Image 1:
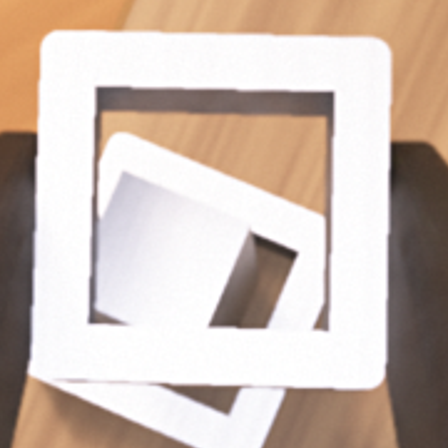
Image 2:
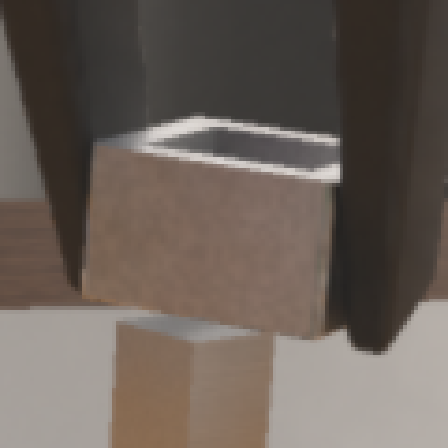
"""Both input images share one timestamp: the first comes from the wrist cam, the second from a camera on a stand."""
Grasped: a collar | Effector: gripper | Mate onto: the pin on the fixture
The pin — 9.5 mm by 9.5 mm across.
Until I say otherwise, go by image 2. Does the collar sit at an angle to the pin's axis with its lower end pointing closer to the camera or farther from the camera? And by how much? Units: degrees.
1 deg farther
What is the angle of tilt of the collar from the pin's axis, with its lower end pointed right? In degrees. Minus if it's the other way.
-2
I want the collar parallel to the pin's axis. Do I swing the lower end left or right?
Right
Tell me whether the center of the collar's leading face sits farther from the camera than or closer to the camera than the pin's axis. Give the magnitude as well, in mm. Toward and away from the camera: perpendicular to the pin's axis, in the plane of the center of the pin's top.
0.5 mm farther
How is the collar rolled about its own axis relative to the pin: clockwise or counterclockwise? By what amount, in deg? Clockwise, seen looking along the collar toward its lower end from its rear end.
22 deg counterclockwise
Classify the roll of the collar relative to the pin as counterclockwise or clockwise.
Counterclockwise
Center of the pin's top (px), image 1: (157, 259)
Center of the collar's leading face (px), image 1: (211, 225)
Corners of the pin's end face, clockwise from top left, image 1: (121, 167), (250, 222), (194, 351), (65, 295)
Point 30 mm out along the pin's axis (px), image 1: (128, 211)
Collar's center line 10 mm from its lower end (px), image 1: (211, 211)
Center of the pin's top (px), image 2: (195, 326)
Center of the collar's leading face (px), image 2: (247, 298)
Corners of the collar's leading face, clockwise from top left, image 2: (76, 297), (185, 259), (409, 299), (317, 343)
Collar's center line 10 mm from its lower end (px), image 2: (258, 179)
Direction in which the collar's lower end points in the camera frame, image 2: [-0.08, 0.94, 0.32]
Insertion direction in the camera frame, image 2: [-0.05, 0.95, 0.30]
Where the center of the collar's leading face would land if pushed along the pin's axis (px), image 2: (245, 327)
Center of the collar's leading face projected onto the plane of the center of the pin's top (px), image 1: (212, 229)
